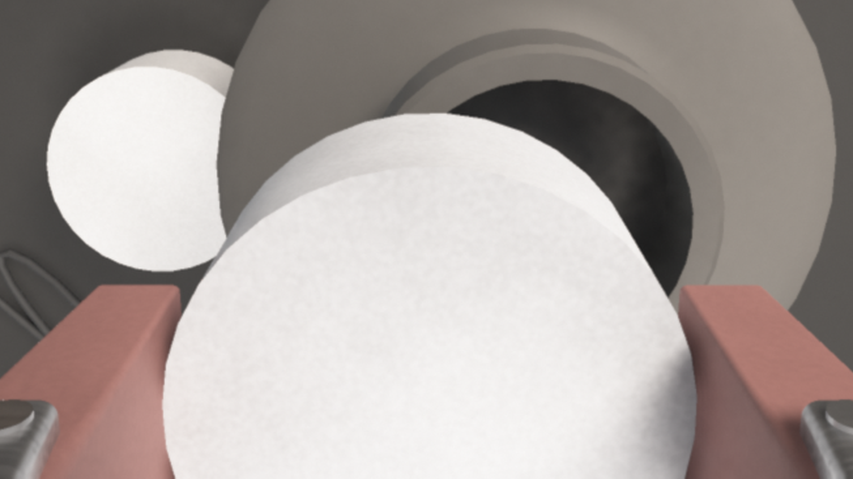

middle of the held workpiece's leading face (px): (429, 323)
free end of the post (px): (540, 228)
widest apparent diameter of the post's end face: 357 px
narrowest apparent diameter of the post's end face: 333 px
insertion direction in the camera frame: [0.00, -0.24, 0.97]
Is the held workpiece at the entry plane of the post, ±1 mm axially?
no
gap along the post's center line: 6.7 mm
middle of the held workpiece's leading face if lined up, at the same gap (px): (546, 247)
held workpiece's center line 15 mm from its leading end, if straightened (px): (429, 382)
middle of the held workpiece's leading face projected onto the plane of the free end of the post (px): (429, 301)
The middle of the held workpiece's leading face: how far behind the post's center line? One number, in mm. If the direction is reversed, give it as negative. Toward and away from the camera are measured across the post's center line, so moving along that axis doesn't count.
+8.2
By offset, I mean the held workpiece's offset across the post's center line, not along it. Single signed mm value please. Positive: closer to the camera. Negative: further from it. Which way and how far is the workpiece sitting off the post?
-8.2
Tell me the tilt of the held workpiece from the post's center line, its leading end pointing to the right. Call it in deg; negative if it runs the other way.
0
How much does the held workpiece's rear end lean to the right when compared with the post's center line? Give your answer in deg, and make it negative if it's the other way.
0
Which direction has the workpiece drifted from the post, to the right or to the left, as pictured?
It has drifted to the left.
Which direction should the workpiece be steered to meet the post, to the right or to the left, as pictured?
It should be steered to the right.
